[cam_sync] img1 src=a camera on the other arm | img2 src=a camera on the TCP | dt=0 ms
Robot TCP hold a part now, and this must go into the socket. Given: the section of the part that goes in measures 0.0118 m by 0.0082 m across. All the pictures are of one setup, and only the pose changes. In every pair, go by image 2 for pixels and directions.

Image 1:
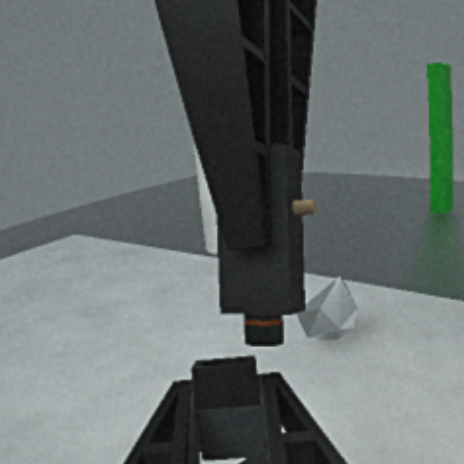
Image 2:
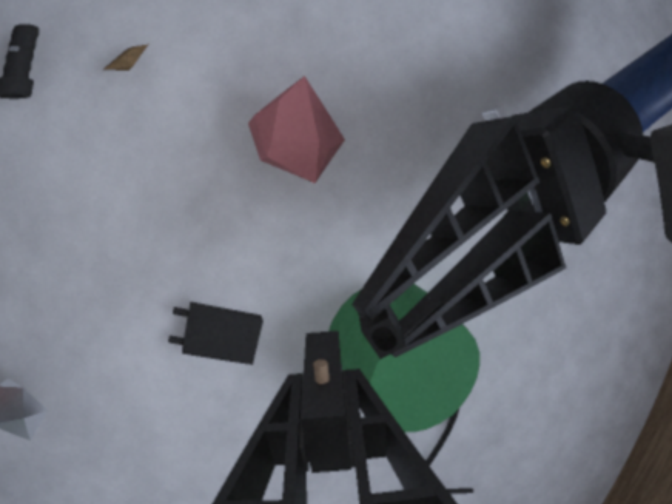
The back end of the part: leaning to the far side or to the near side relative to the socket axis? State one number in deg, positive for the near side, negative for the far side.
3.1
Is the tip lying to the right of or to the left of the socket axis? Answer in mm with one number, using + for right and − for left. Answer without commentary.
-23.5
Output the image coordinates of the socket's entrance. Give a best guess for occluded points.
(384, 339)
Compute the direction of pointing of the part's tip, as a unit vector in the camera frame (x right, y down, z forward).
[-0.12, -0.42, 0.90]

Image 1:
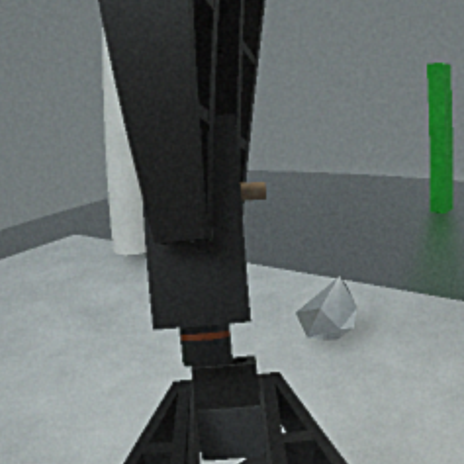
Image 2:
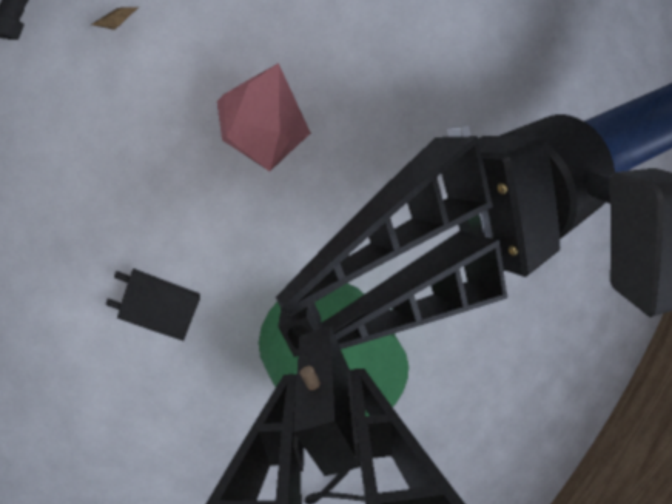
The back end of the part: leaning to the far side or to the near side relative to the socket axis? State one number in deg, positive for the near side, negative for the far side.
0.0
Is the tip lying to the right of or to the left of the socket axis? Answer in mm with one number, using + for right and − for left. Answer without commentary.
10.0
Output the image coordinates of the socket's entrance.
(300, 337)
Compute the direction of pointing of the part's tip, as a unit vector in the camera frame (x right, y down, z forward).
[-0.12, -0.48, 0.87]

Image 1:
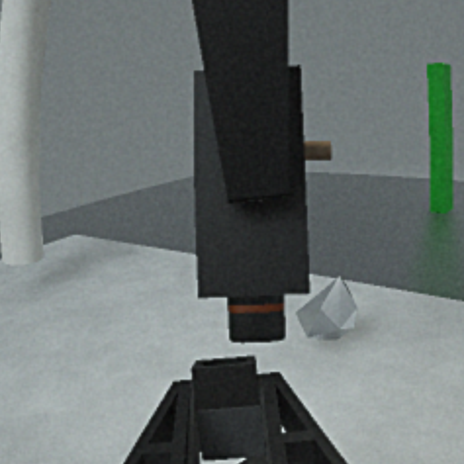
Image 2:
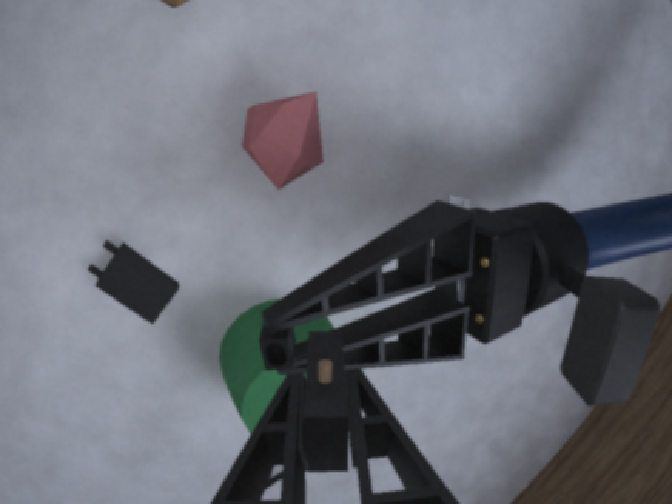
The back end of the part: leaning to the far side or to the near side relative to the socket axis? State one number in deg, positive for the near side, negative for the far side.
2.3
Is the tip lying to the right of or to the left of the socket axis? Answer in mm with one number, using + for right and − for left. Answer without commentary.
19.9
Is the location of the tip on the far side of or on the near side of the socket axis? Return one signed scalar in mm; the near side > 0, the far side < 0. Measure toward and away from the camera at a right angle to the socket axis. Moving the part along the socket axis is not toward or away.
12.7
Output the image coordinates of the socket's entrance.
(276, 354)
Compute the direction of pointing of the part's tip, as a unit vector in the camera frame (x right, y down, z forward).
[-0.12, -0.42, 0.90]

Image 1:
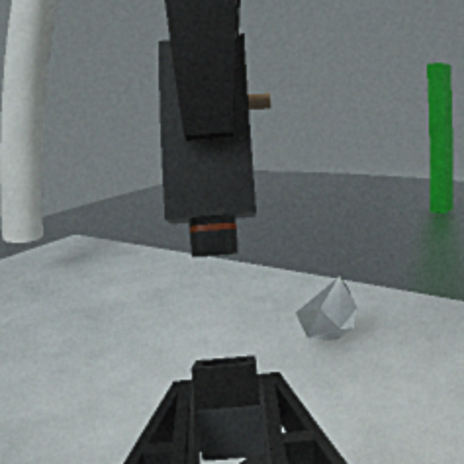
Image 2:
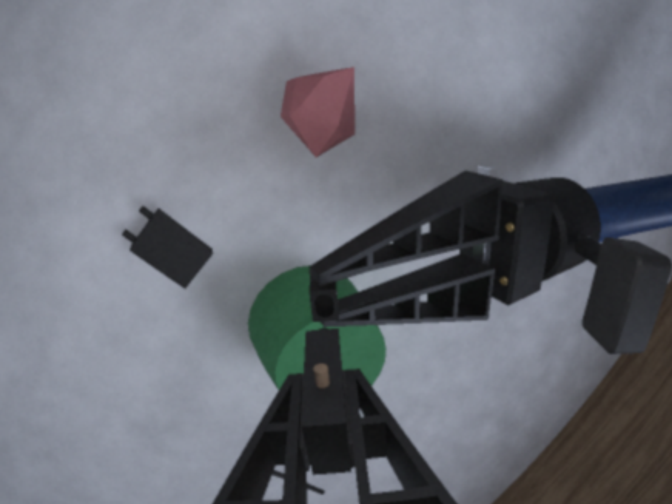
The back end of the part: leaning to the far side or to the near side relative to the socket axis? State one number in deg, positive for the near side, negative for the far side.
0.0
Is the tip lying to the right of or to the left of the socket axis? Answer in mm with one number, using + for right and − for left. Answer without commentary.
0.0
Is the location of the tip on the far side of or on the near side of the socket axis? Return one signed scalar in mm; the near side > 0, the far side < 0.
0.0
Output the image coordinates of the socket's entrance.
(324, 306)
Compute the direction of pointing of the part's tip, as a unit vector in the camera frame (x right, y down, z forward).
[-0.12, -0.48, 0.87]

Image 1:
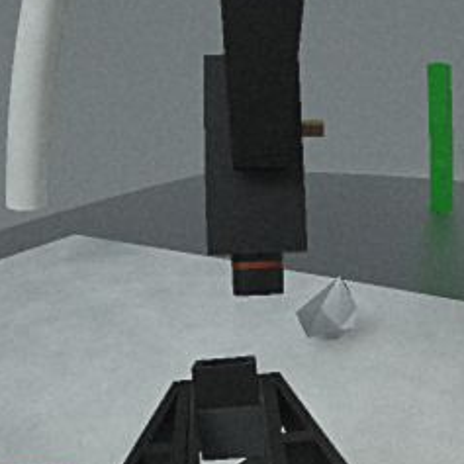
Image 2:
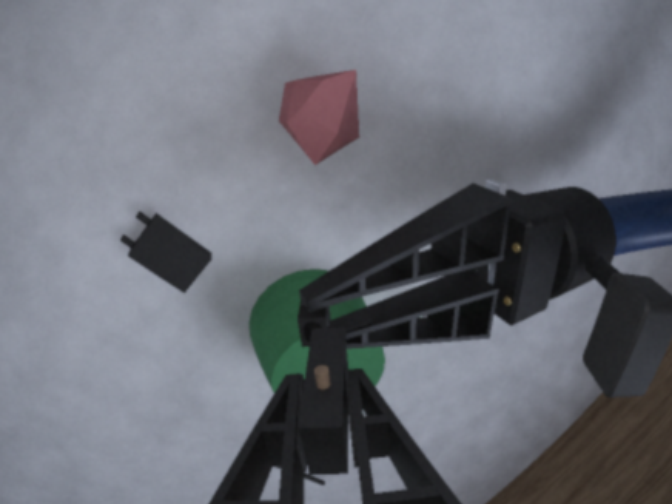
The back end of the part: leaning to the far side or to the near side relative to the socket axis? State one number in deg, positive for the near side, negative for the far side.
2.1
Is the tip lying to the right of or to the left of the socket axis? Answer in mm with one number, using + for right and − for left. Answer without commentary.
8.1
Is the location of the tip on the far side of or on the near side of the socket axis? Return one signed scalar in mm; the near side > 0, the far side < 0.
11.3
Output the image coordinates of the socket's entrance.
(313, 332)
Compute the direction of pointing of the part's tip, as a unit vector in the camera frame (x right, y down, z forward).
[-0.05, -0.51, 0.86]
